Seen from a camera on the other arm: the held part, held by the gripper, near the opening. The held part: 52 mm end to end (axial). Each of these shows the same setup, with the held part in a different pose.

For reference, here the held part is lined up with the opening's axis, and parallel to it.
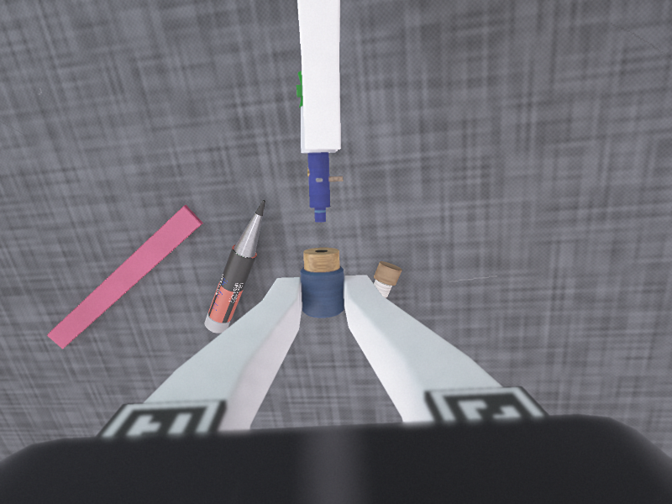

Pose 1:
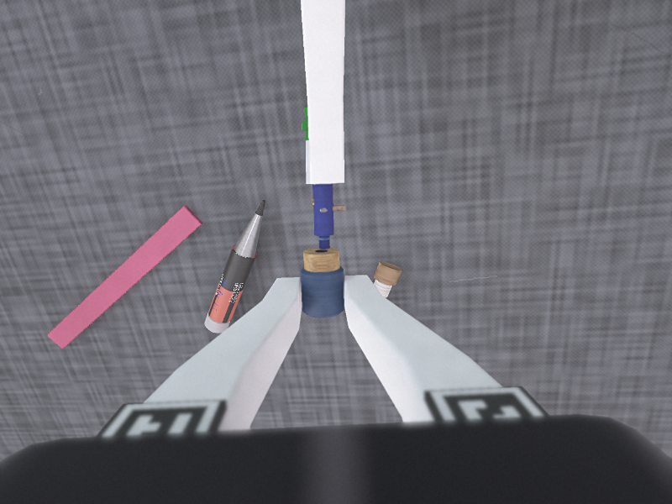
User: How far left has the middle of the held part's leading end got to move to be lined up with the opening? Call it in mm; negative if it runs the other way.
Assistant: +1.2

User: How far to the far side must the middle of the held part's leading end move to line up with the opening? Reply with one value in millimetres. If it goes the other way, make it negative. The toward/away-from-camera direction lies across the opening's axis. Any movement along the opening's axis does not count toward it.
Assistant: -4.4
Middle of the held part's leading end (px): [324, 248]
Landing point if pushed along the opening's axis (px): [324, 248]

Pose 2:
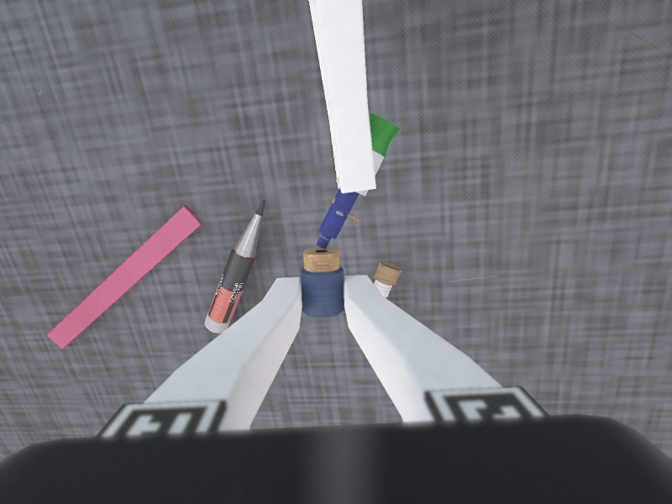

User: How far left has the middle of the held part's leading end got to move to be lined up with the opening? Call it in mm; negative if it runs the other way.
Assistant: -0.1

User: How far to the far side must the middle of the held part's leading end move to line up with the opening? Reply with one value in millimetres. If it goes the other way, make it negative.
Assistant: -3.4
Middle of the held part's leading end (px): [320, 246]
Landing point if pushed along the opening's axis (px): [321, 249]

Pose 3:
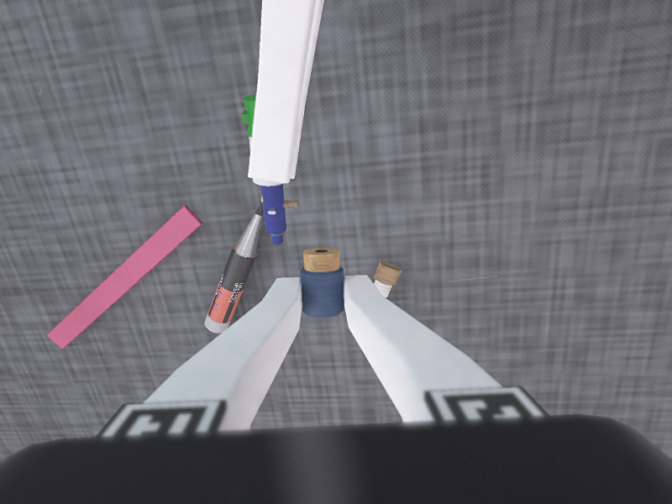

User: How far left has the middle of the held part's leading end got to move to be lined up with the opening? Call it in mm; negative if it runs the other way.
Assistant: -16.4
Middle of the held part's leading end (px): [277, 242]
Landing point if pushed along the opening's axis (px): [278, 252]

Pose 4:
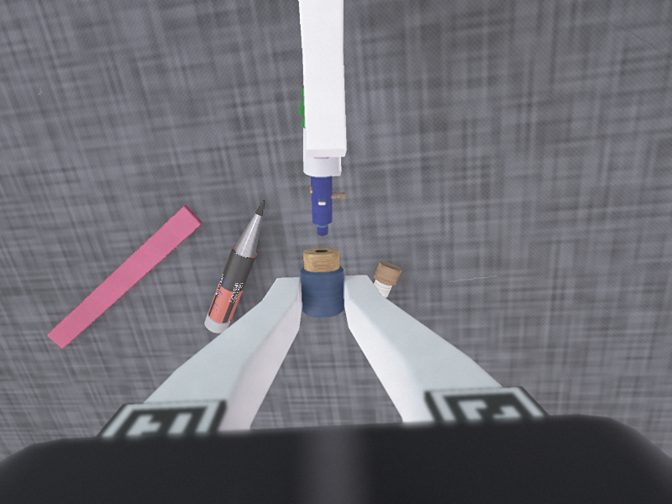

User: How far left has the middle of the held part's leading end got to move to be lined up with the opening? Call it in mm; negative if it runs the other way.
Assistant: +0.6

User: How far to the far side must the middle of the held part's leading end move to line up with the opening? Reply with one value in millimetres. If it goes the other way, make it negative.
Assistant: -3.0
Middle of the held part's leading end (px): [322, 233]
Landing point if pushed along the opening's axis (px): [322, 249]
